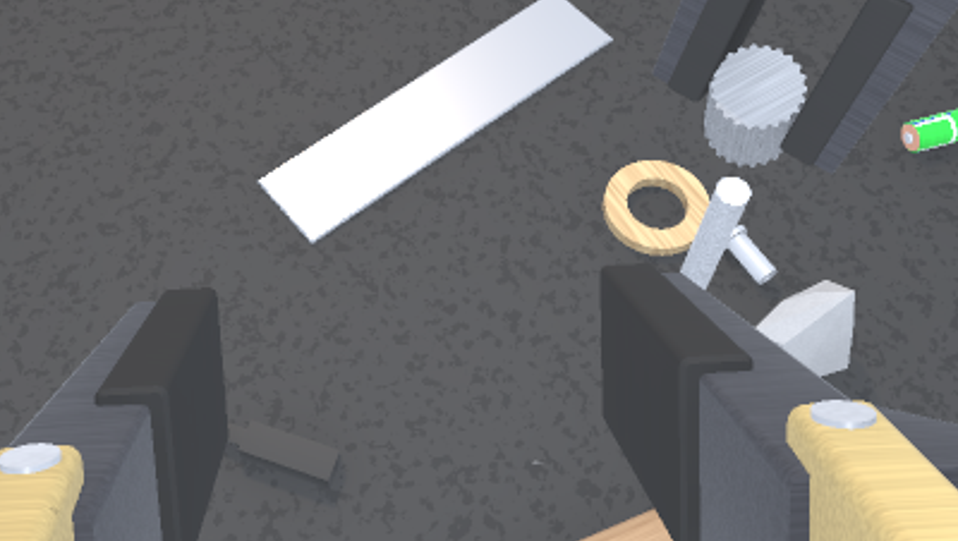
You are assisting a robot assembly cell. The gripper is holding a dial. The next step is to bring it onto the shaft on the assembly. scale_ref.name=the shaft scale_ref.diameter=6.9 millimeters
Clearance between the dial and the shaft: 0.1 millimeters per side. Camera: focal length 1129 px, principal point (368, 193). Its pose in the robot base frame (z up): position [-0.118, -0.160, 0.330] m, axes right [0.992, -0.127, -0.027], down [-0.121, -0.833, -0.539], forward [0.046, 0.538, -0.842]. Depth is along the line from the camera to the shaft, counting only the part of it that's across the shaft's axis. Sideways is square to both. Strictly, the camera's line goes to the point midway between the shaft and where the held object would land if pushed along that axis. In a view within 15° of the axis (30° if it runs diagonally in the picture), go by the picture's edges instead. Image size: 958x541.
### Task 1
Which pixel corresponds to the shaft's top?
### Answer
(733, 190)
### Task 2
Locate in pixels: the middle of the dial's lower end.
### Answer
(748, 127)
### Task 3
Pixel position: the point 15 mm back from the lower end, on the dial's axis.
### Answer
(755, 96)
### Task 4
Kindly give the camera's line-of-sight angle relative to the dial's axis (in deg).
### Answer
22.6 deg
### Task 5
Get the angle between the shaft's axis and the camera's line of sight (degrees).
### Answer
36.1 deg
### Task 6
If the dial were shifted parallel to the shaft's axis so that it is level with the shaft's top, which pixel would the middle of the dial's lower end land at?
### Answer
(731, 166)
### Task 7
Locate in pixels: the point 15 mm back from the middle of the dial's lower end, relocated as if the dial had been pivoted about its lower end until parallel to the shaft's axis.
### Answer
(768, 80)
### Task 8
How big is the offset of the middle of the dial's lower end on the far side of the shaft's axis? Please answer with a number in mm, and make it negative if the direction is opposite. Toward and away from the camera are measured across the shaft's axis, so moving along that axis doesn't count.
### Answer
5
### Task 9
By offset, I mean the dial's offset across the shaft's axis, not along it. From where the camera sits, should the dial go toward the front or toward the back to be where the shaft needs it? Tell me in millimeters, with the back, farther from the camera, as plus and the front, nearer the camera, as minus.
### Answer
-5 mm
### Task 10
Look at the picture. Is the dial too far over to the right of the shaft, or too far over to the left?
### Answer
left
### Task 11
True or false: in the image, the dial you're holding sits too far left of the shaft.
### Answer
True
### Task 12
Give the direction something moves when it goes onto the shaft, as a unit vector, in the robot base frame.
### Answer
[0.00, 0.00, -1.00]
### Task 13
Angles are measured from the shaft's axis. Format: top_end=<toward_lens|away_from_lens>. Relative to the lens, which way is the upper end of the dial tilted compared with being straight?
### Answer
top_end=toward_lens
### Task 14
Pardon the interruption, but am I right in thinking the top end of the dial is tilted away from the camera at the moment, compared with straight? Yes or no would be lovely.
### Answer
No
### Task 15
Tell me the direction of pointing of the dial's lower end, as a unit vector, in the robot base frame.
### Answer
[0.22, 0.20, -0.95]
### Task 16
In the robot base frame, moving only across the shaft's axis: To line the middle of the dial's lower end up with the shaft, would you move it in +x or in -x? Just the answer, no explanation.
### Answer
-x
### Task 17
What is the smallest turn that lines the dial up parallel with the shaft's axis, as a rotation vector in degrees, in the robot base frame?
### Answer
[-12, 13, 0]
